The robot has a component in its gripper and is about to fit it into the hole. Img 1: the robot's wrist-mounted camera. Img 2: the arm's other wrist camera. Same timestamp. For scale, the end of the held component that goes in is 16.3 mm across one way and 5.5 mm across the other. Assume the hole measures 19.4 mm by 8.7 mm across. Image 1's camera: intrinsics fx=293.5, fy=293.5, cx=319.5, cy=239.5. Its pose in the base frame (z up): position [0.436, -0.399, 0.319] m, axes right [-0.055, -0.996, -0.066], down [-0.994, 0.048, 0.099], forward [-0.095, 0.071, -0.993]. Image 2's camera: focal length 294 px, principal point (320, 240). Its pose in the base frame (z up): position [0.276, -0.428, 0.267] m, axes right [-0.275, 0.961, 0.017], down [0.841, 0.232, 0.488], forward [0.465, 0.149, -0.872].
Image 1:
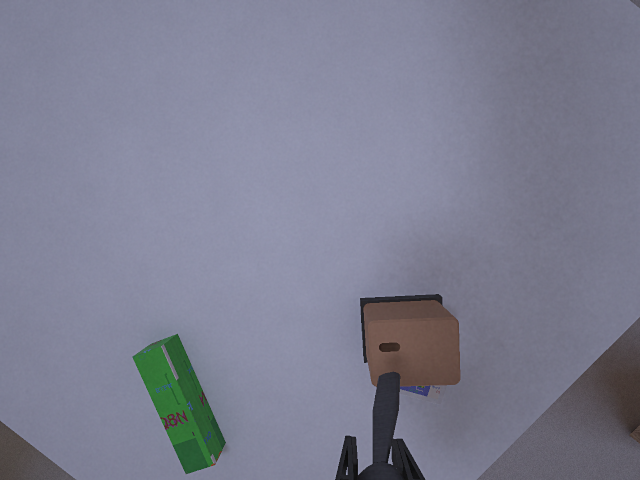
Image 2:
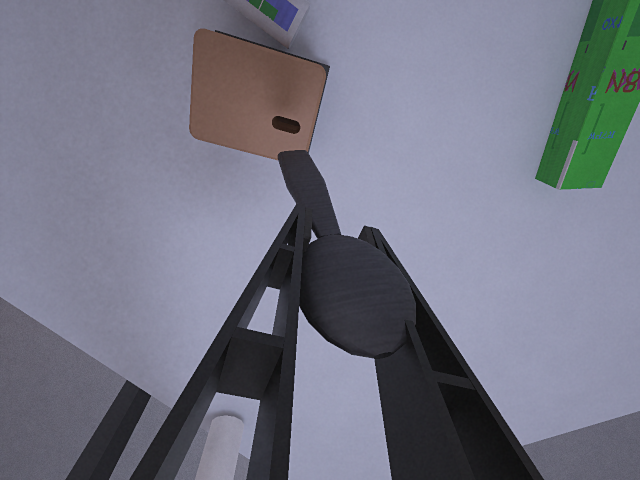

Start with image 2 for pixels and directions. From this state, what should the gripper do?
Swing the component's rear end 12 deg left and 5 deg up in the image, pivoting on its leading end. Turn it 16 deg clockwise, as seen from its rear end. Move the component 7.1 mm left and 6.9 mm up in the image. Then push it straight in.
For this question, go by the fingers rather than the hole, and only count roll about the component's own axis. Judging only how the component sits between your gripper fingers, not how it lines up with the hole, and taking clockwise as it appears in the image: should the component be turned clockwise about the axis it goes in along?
Yes
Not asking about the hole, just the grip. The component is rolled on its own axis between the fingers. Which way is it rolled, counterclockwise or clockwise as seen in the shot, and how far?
Counterclockwise, 20°
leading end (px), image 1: (389, 374)
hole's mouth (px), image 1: (389, 347)
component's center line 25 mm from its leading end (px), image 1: (387, 394)
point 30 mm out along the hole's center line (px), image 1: (395, 364)
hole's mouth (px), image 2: (286, 124)
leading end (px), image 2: (292, 153)
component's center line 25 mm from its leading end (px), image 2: (299, 170)
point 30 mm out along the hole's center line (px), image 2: (281, 132)
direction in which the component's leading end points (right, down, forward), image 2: [-0.22, -0.55, 0.81]
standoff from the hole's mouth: 53.0 mm
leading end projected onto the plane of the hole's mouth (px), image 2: (297, 135)
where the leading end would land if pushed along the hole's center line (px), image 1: (379, 342)
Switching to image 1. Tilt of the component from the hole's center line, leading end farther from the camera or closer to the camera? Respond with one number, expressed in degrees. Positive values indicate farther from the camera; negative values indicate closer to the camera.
5
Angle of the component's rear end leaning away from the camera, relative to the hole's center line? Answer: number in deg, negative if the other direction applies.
-5
